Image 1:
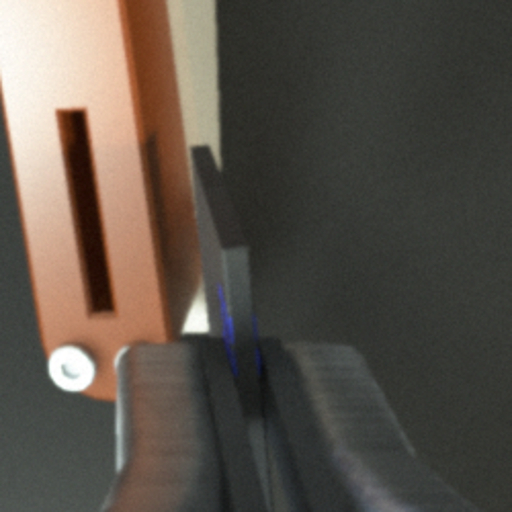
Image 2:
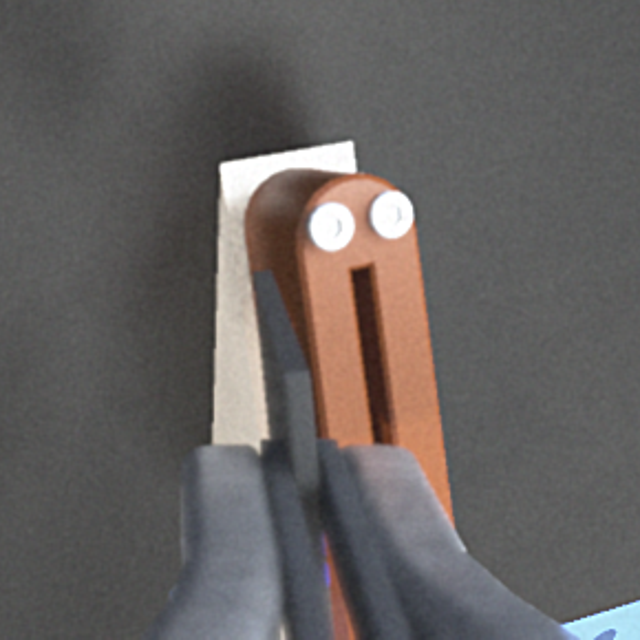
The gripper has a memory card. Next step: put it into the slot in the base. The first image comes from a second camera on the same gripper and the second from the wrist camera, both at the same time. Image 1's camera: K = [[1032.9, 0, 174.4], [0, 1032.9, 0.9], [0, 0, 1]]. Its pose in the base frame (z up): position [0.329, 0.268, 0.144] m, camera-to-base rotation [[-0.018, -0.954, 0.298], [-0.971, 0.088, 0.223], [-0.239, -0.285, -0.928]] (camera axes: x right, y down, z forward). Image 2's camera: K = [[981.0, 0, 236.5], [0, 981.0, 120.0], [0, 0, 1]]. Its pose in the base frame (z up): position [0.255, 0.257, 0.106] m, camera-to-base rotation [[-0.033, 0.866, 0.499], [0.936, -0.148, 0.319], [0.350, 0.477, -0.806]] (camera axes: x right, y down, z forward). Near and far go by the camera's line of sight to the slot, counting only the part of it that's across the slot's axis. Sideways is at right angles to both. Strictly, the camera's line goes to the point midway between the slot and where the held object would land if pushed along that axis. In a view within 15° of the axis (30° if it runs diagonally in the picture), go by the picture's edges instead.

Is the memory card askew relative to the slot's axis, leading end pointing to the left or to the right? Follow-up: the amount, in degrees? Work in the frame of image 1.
Left, 11 degrees
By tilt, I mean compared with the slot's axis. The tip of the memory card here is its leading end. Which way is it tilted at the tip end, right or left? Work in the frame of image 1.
left
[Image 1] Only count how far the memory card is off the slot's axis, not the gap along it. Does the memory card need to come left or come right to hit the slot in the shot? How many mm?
Left, 14 mm
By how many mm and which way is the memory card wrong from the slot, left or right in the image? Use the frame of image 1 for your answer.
14 mm right
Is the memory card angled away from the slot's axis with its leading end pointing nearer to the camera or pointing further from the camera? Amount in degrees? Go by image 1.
Further, 12 degrees
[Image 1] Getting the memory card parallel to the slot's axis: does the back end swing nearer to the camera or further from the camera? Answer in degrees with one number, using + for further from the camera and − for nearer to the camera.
12
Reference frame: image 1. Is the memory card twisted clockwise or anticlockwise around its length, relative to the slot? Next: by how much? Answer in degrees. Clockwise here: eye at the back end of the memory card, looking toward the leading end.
Clockwise, 2 degrees
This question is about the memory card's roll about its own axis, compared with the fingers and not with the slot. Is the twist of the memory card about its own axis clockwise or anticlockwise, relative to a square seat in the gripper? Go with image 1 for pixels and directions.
Anticlockwise
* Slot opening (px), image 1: [87, 215]
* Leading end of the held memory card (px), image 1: [209, 252]
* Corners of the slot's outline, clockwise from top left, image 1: [59, 113], [82, 111], [113, 314], [91, 315]
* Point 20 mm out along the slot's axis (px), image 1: [28, 300]
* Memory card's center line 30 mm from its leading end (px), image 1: [246, 384]
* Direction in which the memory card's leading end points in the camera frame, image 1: [-0.06, -0.11, 0.99]
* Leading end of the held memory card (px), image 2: [271, 372]
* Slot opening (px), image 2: [374, 367]
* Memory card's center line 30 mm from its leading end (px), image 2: [306, 502]
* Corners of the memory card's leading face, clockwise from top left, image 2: [252, 271], [270, 269], [290, 470], [272, 472]
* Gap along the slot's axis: 3 mm
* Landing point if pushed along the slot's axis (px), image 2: [261, 365]
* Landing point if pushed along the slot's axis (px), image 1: [214, 240]
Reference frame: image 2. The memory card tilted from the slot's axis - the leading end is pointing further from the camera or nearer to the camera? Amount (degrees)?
Further, 10 degrees
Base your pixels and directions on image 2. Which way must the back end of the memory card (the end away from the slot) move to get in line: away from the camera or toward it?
Away from the camera
